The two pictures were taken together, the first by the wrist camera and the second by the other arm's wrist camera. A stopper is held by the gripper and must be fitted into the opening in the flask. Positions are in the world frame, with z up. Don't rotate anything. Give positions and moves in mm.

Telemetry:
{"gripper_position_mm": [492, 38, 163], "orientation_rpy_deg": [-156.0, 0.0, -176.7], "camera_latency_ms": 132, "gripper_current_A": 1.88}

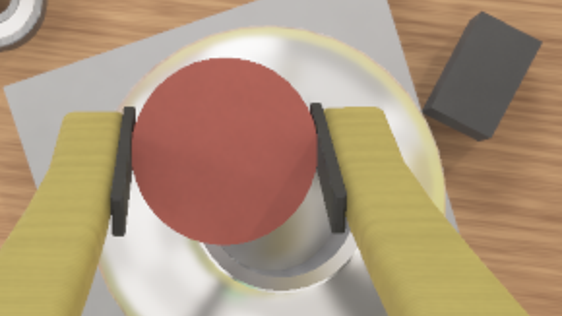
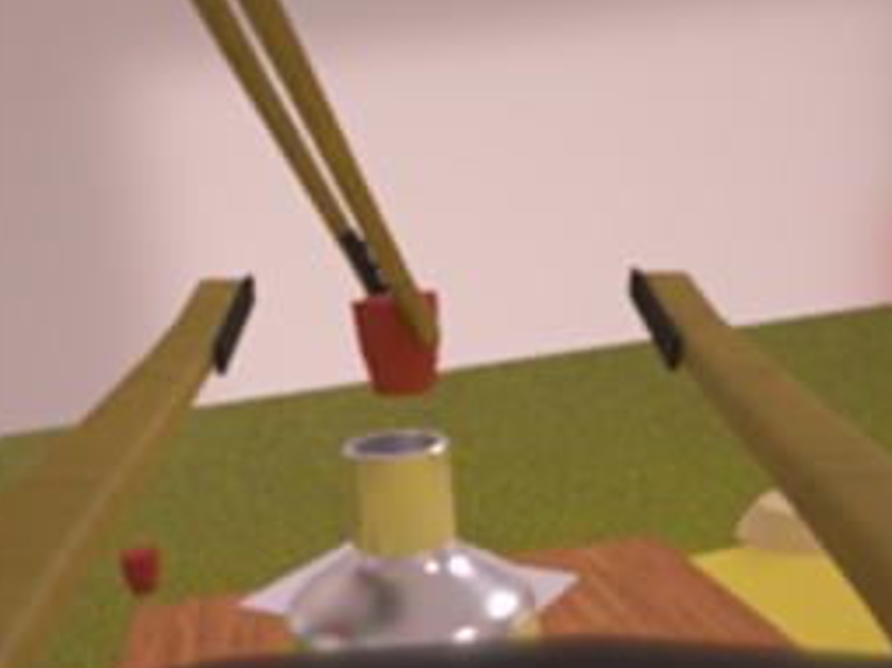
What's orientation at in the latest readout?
[-156.0, 0.0, -176.7]
